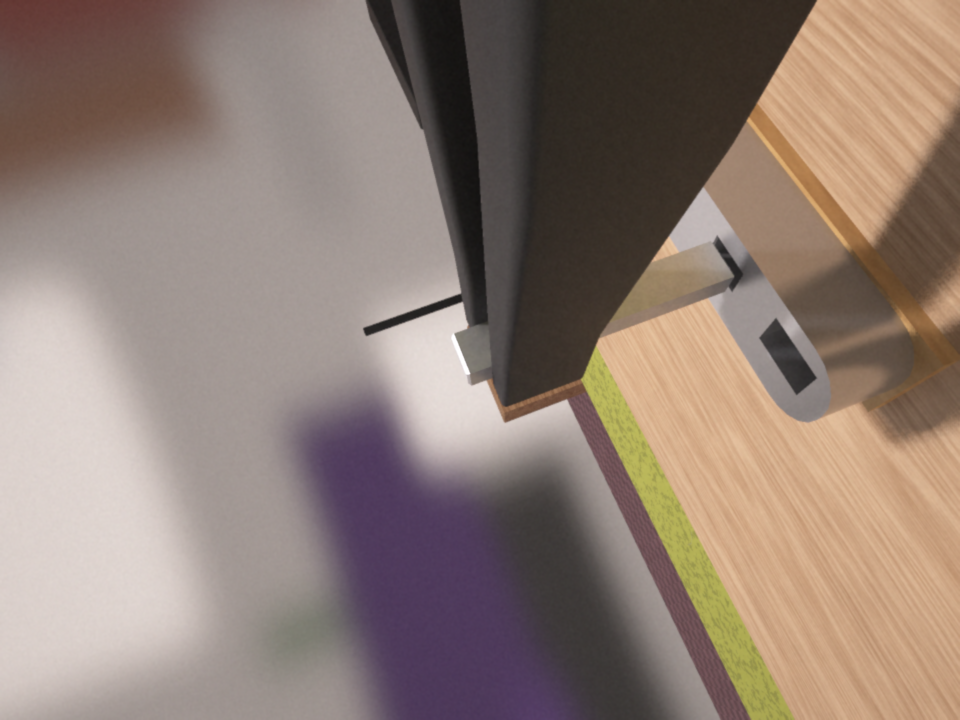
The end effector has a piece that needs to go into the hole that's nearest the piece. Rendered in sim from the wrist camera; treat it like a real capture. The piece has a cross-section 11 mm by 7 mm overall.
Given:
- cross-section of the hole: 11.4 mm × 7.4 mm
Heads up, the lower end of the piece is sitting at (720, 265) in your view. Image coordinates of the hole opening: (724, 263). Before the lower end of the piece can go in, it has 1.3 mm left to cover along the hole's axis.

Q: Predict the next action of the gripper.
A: It's lined up and straight, so push it straight in.
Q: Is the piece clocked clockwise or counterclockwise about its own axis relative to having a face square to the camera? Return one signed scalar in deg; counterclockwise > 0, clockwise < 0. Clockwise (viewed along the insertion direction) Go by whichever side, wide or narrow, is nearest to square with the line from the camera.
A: 24.3
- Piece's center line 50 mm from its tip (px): (531, 334)
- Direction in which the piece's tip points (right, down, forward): [0.93, -0.34, 0.11]
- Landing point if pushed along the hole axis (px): (724, 264)
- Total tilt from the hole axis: 0.1°
